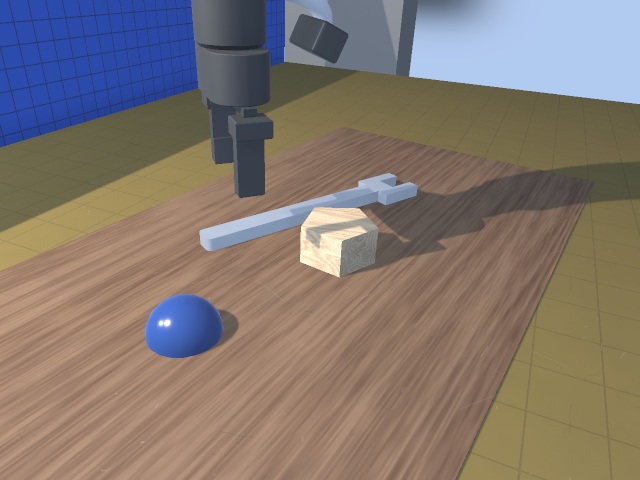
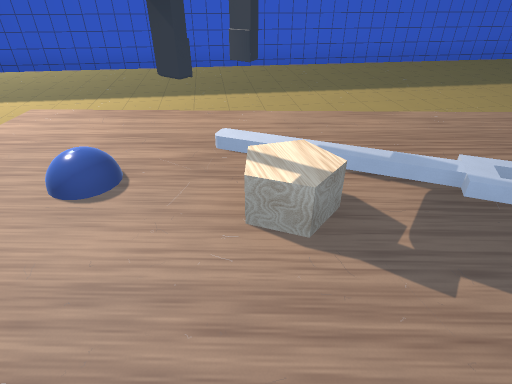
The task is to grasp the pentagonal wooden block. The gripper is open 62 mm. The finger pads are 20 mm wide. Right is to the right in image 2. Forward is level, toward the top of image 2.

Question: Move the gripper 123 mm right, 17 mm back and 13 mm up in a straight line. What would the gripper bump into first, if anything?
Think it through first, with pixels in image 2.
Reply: Path of the gripper's tip: [213, 67] to [398, 51]
Height above the table: 75 mm to 88 mm
Nothing is in the way.
Answer: Nothing
